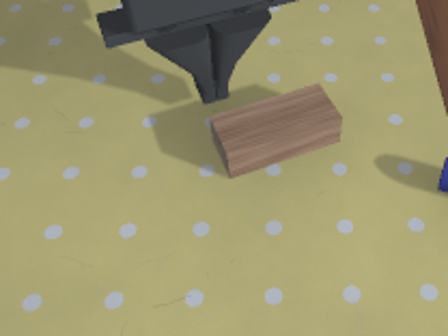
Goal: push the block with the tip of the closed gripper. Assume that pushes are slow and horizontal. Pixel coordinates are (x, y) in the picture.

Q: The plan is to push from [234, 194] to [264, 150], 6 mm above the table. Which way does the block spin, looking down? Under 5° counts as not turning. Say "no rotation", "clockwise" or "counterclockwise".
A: clockwise
